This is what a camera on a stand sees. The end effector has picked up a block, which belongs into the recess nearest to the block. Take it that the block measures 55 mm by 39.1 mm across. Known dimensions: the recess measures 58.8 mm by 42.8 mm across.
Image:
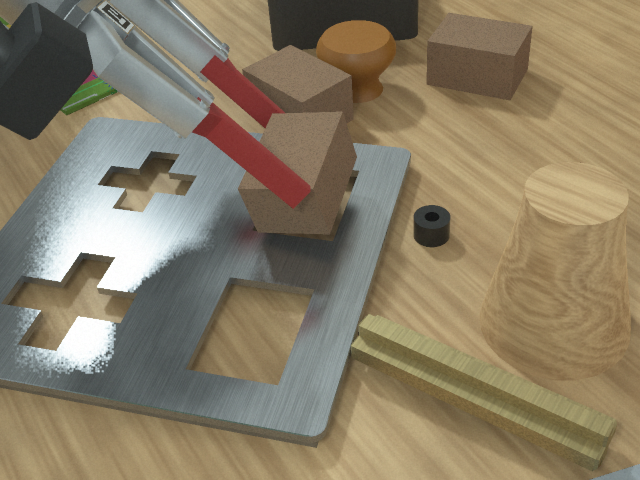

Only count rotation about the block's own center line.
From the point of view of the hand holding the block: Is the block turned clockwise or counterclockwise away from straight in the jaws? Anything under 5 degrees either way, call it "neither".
Clockwise
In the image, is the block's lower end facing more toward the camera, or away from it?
Away
